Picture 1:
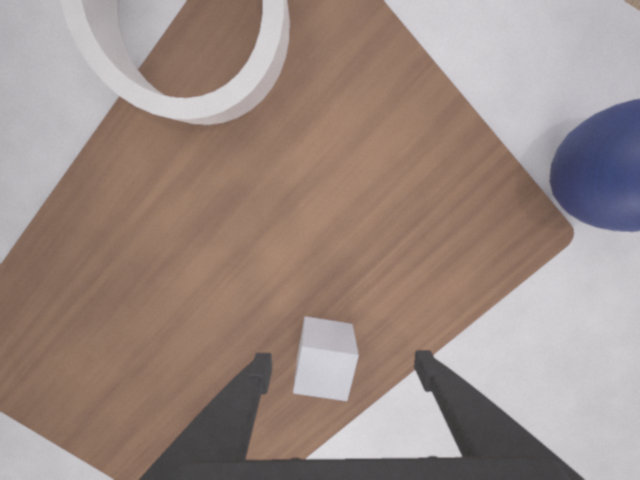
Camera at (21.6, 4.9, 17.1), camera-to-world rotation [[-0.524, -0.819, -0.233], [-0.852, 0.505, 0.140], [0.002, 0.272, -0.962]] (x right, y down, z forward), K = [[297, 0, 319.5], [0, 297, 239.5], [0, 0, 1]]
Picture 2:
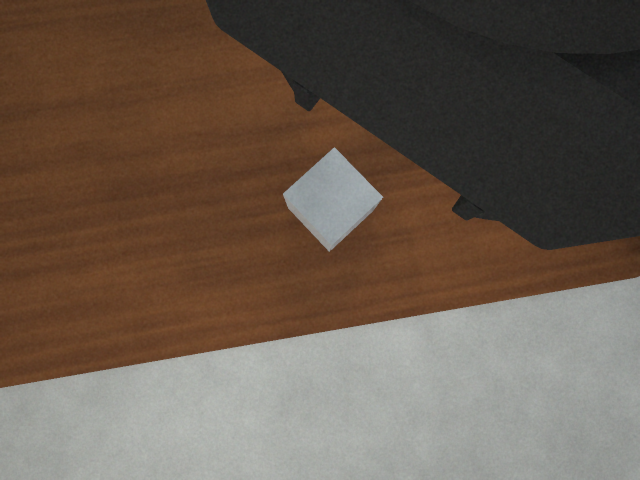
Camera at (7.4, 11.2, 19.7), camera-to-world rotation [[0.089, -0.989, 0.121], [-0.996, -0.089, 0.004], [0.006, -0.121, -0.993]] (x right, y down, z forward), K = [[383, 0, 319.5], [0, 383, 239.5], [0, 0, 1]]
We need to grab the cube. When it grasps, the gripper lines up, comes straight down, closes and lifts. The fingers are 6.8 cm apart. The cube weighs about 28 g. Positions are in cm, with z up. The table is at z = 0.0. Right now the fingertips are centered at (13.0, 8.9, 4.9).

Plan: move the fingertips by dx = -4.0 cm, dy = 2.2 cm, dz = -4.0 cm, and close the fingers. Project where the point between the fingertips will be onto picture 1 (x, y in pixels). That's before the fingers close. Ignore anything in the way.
(339, 379)

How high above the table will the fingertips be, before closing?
0.9 cm

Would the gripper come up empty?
Yes.
